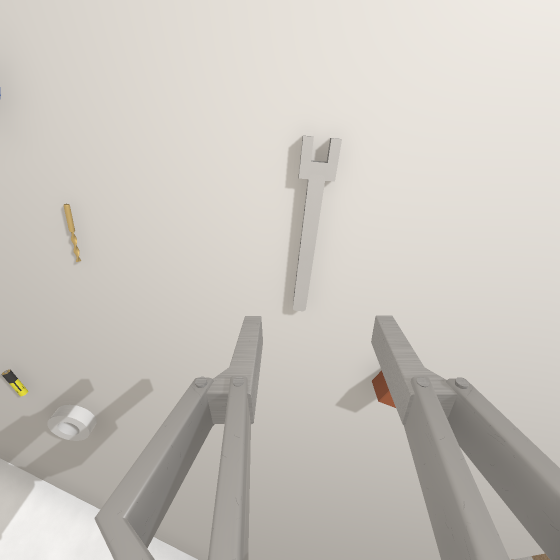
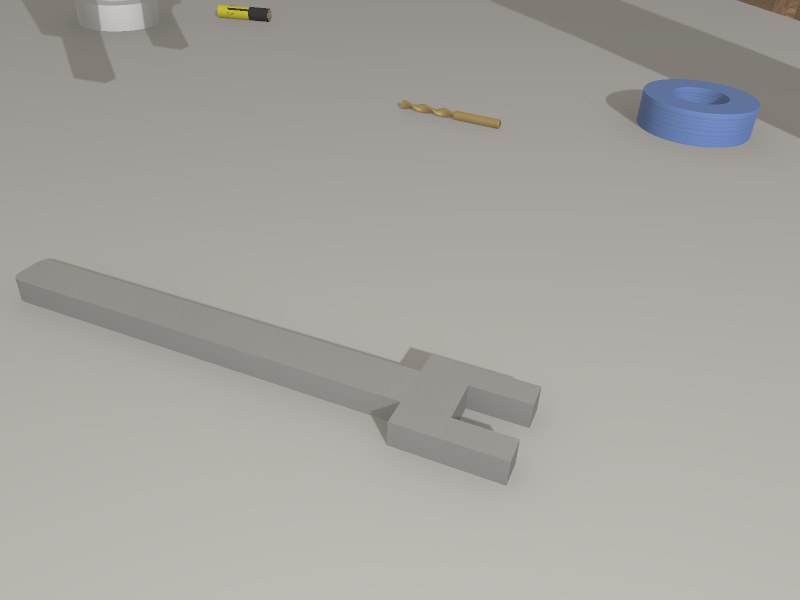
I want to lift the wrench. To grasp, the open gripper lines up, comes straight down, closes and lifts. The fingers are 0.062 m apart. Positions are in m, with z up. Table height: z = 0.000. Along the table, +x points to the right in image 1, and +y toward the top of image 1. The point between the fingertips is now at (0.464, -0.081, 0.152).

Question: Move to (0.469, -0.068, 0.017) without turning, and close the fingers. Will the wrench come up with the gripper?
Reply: No
